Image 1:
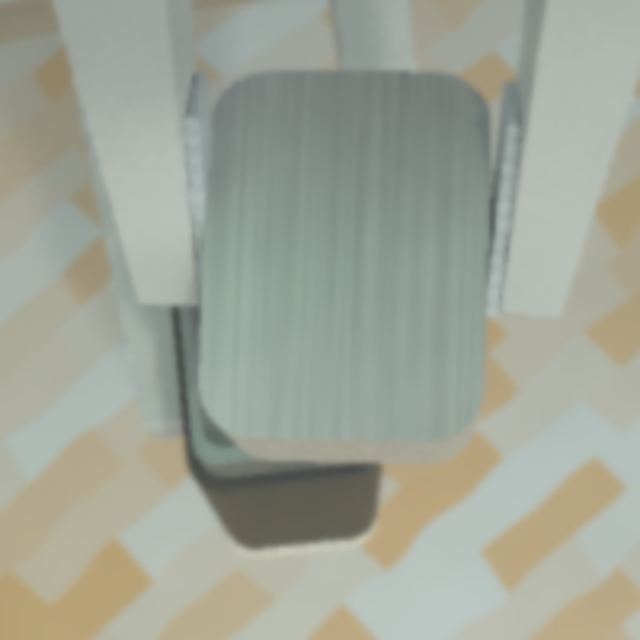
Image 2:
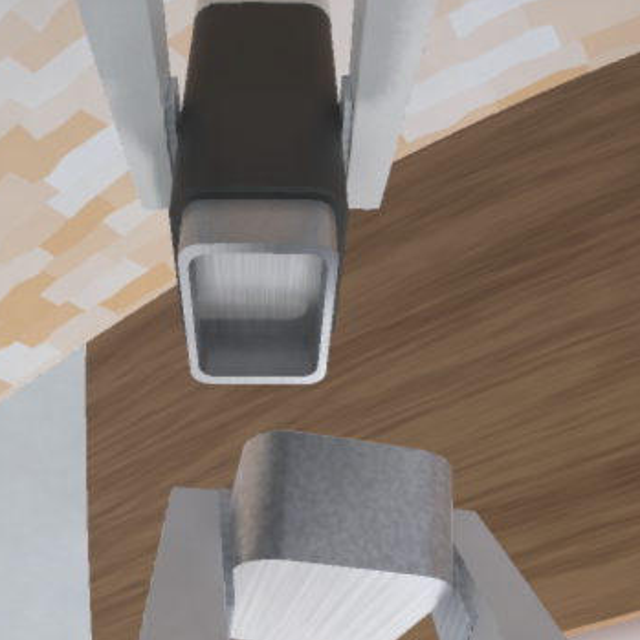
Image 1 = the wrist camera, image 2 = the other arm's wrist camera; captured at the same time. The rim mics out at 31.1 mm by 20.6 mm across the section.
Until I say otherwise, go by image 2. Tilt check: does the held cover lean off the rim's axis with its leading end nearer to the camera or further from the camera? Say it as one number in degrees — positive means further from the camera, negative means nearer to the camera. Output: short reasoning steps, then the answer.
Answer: Leading end at (326, 500)
10 mm back along its center line: (323, 573)
If it were straight, that would be at (328, 571)
The difference has a component of 1.6 px further from the camera
At about 3.02 px/mm, that's 1.6 / 3.02 = 0.5 mm
Its tail end leans asin(0.5 / 10) = 3° that way, so its leading end points nearer to the camera
=> -3
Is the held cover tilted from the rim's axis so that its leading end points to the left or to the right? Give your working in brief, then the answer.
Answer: Leading end at (326, 500)
10 mm back along its center line: (323, 573)
If it were straight, that would be at (328, 571)
The difference has a component of 5.1 px to the left
At about 7.96 px/mm, that's 5.1 / 7.96 = 0.6 mm
Its tail end leans asin(0.6 / 10) = 3° that way, so its leading end points to the right
=> Right
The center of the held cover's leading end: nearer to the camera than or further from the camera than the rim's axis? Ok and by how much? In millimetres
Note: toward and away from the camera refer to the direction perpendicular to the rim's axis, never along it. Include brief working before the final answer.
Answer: Image 2: leading end at (326, 500), rim at (258, 320)
Image 1: leading end at (355, 290), rim at (271, 330)
Let g be the gap along the axis, d the offset away from image 2's camera, and s the offset to the right in image 2
s ≈ 8.9 mm
In image 2 it looks 23.1 mm out along the axis: 0.77 g + 0.64 d - 0.03 s = 23.1
In image 1 it looks 2.5 mm out along the axis: 0.29 g - 0.96 d - 0.04 s = 2.5
Solving: g = 26.2 mm, d = 4.9 mm
=> Further, 4.9 mm
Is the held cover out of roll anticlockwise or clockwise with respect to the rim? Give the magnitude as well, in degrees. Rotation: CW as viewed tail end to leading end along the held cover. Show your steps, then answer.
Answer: Across its leading end, its midline runs from (232, 489) to (417, 512)
Matched to the rim, that would run from (231, 494) to (420, 507)
So it's rolled about 8° clockwise
=> Clockwise, 8°
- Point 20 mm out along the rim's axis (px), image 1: (260, 276)
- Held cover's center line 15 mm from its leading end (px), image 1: (345, 249)
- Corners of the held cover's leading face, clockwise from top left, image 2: (249, 423), (464, 454), (381, 556), (220, 537)
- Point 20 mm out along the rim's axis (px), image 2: (256, 439)
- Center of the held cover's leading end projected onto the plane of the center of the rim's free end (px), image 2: (321, 341)
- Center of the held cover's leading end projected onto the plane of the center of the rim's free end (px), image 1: (354, 359)
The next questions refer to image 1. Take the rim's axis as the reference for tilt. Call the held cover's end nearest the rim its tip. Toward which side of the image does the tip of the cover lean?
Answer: Right
